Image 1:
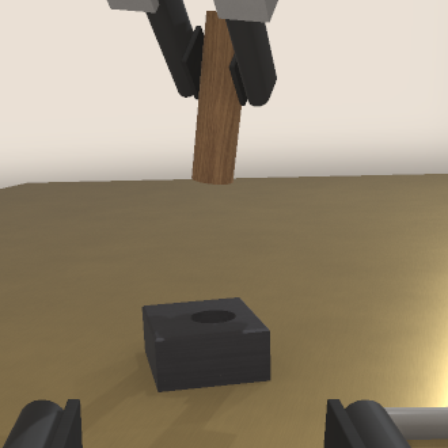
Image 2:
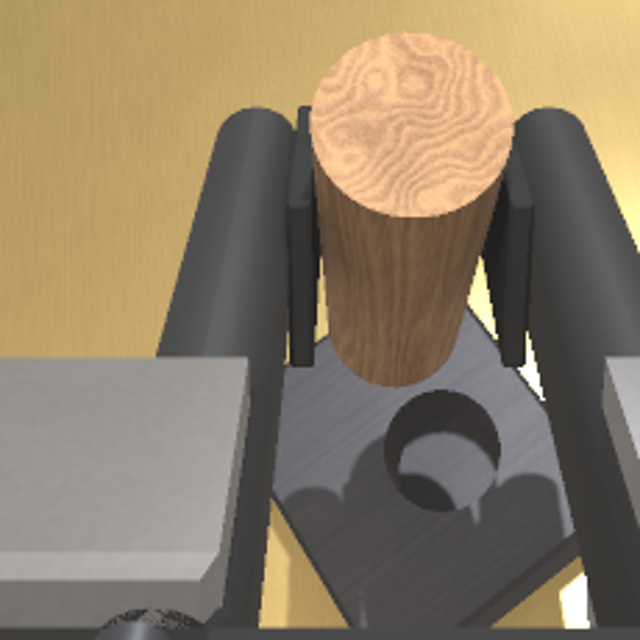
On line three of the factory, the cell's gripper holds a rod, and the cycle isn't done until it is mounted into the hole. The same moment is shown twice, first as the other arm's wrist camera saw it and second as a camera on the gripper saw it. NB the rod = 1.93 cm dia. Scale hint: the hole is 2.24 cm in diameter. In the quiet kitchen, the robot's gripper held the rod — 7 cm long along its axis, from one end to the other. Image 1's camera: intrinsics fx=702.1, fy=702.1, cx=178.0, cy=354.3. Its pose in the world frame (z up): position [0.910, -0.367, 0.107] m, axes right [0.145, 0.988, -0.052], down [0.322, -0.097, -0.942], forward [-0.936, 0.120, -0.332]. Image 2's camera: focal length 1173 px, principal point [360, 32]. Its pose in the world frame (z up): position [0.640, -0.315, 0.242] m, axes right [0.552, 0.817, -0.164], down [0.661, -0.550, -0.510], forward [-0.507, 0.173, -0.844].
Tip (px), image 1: [212, 180]
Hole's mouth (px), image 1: [213, 316]
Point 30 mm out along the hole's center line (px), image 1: [210, 255]
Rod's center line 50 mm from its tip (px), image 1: [224, 63]
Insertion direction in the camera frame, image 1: [0.05, 0.94, 0.33]
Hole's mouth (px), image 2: [441, 449]
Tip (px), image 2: [393, 320]
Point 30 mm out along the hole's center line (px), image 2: [422, 411]
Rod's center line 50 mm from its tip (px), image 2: [404, 196]
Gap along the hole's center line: 64.1 mm
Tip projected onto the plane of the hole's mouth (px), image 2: [440, 421]
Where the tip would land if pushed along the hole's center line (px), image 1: [217, 313]
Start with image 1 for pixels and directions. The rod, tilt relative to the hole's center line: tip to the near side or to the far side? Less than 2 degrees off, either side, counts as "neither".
Far side
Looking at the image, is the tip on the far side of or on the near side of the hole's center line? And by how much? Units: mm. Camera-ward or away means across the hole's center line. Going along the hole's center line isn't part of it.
Far side, 4.8 mm
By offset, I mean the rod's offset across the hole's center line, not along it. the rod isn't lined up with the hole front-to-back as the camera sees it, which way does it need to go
forward, toward the camera
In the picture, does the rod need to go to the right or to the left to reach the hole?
It needs to go to the left.
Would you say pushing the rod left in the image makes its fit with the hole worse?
No
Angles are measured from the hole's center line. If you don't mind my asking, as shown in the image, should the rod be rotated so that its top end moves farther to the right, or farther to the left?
Its top end should move 8° farther to the left.
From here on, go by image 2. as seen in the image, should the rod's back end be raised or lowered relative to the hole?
it should be raised.
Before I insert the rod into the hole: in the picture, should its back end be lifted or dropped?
Lifted
